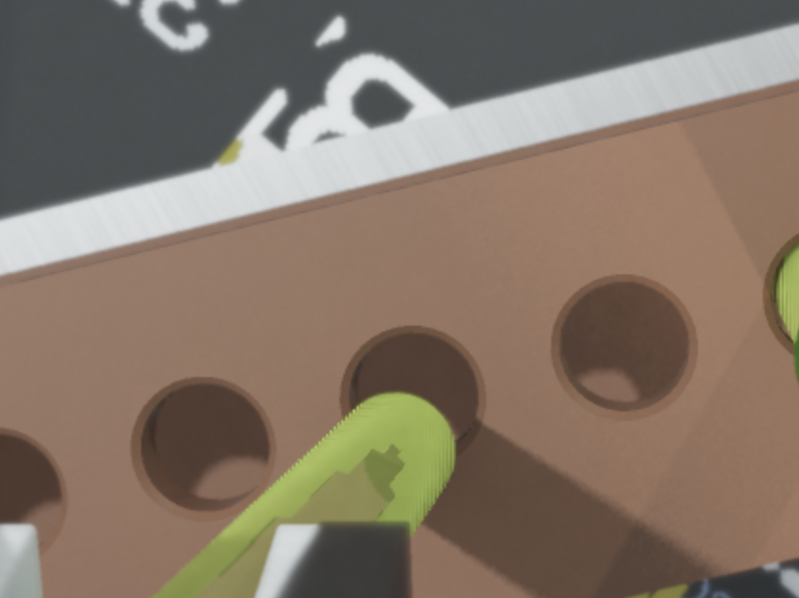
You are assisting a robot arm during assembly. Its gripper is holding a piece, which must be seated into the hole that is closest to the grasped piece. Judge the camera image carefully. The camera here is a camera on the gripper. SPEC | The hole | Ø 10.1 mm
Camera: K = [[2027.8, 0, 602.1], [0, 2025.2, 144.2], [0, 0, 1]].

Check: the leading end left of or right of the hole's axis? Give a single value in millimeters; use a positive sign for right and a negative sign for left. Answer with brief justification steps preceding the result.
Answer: Leading end at x=397, y=449, hole at x=412, y=398
Gap along the axis ≈ 2.7 mm
Pushed straight in, it lands at x=402, y=443
Its miss has a component of 10.8 px left
Scale that way ≈ 12.87 px/mm
Offset = 10.8 / 12.87 = 0.8 mm
=> -0.8

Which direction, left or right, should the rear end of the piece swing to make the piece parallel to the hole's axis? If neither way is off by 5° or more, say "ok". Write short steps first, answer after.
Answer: Leading end at x=397, y=449
20 mm back along its center line: x=348, y=508
If it were straight, that would be at x=359, y=507
The difference has a component of 11.6 px left
At about 15.03 px/mm, that's 11.6 / 15.03 = 0.8 mm
Its rear end leans asin(0.8 / 20) = 2° that way, so its leading end points right
=> ok

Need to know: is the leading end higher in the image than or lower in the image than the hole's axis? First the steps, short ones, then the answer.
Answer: Leading end at x=397, y=449, hole at x=412, y=398
Gap along the axis ≈ 2.7 mm
Pushed straight in, it lands at x=402, y=443
Its miss has a component of 44.6 px down in the image
Scale that way ≈ 12.81 px/mm
Offset = 44.6 / 12.81 = 3.5 mm
=> Lower

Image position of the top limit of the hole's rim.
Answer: x=412, y=333

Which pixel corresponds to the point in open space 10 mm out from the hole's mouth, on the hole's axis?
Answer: x=396, y=421

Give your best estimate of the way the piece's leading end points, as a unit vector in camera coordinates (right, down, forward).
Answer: [0.06, -0.04, 1.00]

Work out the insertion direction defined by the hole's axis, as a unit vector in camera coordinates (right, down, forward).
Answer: [0.03, -0.04, 1.00]

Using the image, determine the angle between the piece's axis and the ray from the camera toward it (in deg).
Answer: 15°

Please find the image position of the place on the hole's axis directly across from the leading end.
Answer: x=408, y=404

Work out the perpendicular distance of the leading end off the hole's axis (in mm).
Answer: 3.6 mm
